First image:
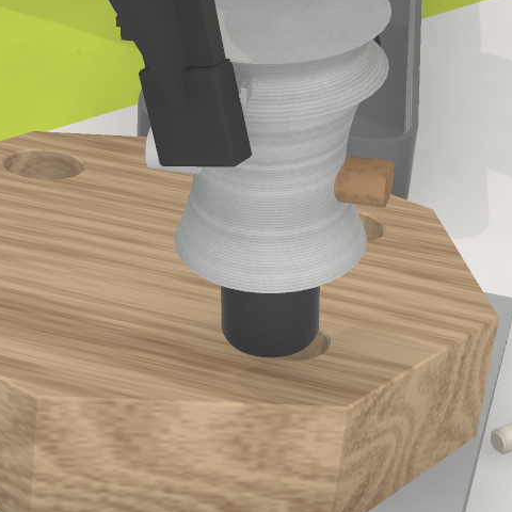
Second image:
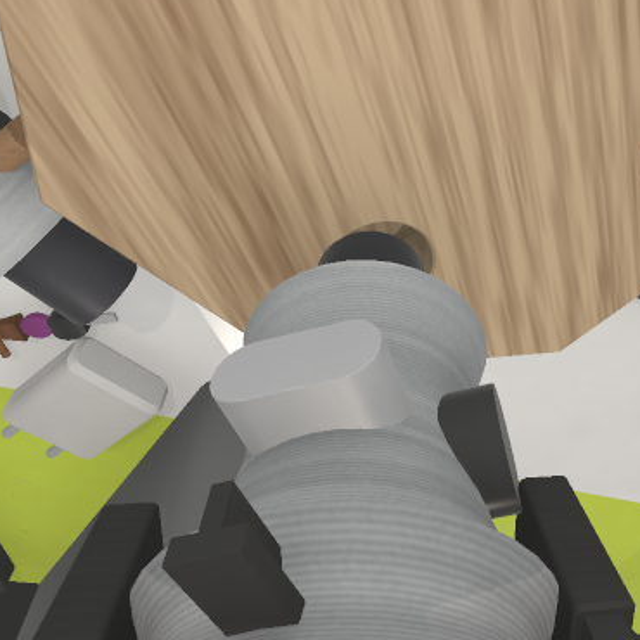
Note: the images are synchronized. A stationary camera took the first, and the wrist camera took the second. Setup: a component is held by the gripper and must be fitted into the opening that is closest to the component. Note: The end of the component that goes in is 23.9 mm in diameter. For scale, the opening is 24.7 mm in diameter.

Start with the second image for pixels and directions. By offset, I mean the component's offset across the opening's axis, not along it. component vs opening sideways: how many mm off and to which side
2.7 mm, left

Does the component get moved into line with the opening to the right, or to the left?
right

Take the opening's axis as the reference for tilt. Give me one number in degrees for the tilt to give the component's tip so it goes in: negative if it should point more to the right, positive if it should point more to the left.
+11°

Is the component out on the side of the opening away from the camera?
No

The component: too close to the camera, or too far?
Too close

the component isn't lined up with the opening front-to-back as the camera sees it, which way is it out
forward, toward the camera

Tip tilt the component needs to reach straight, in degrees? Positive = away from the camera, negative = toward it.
-3°

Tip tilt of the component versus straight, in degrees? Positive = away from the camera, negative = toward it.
+3°
